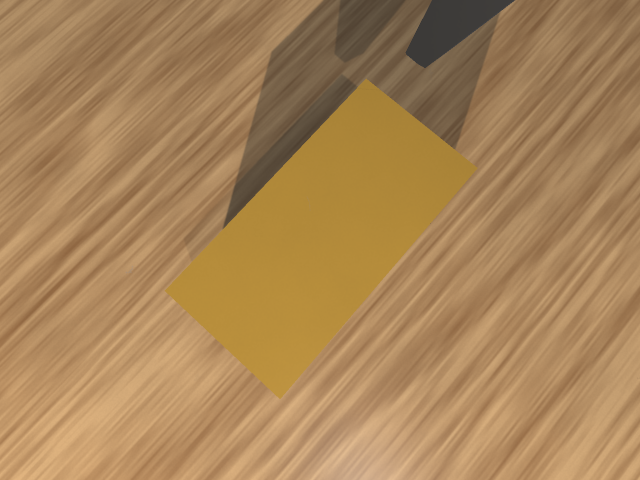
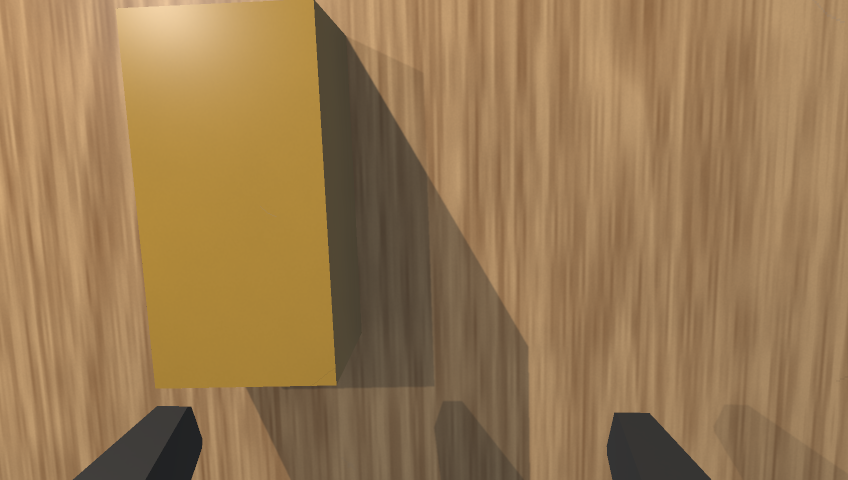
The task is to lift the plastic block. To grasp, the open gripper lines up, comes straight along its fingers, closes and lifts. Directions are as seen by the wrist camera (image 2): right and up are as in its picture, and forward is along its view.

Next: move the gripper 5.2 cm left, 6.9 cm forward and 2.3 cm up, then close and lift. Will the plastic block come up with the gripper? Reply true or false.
true
